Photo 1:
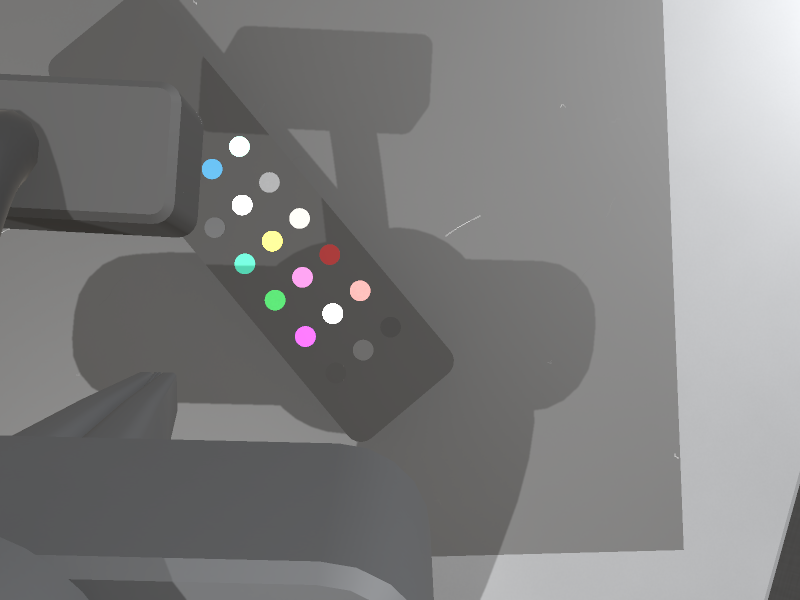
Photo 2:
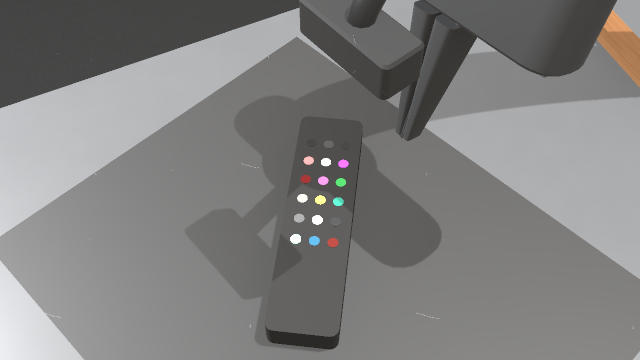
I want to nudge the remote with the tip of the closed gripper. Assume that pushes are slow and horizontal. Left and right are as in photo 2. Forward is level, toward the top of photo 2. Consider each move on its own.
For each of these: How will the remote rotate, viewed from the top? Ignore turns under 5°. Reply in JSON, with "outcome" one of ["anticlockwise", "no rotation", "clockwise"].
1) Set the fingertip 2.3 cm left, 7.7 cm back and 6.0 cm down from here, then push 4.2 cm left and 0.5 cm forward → {"outcome": "clockwise"}
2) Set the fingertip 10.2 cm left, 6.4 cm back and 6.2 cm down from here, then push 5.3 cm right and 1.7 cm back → {"outcome": "anticlockwise"}
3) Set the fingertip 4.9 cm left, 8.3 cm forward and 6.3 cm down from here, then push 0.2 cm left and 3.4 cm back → {"outcome": "no rotation"}
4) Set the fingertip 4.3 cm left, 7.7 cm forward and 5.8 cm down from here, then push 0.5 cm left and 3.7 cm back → {"outcome": "no rotation"}
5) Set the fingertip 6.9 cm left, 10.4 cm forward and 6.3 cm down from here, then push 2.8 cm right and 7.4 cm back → {"outcome": "clockwise"}
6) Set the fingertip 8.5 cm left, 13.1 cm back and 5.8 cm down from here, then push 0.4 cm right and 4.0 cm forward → {"outcome": "no rotation"}
